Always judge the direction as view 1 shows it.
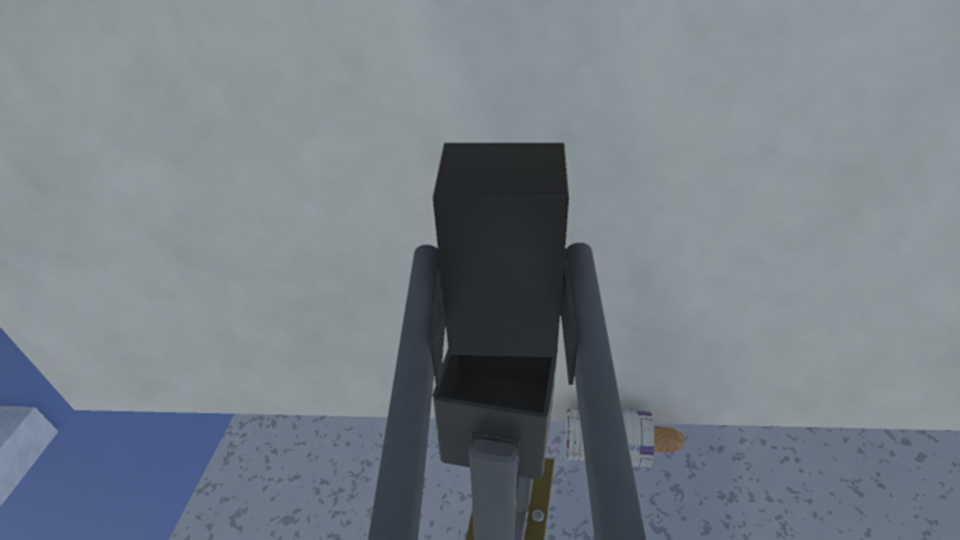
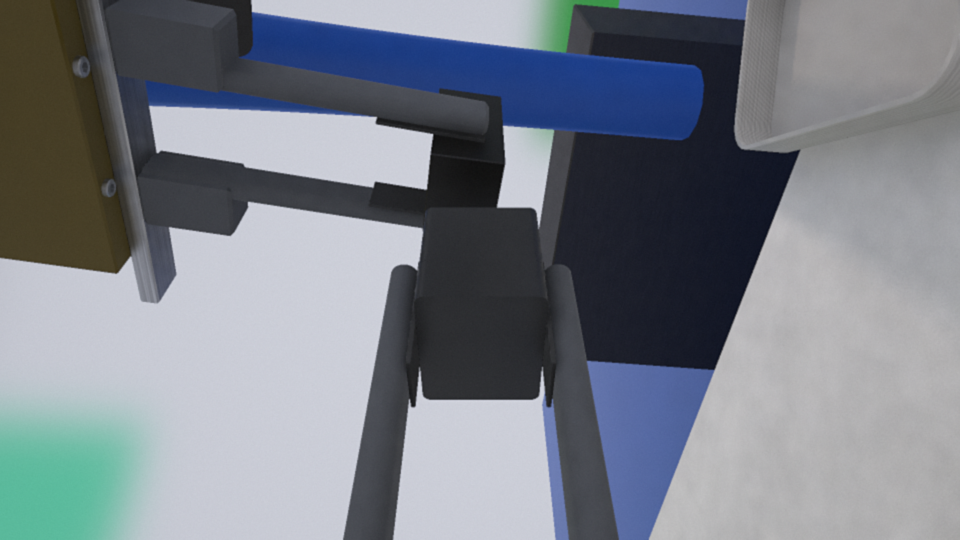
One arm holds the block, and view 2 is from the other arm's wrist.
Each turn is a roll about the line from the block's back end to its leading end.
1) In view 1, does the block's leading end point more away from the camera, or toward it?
Away
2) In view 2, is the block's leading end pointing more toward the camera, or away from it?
Toward
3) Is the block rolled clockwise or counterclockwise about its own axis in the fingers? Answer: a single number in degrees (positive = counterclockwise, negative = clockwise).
-2.3
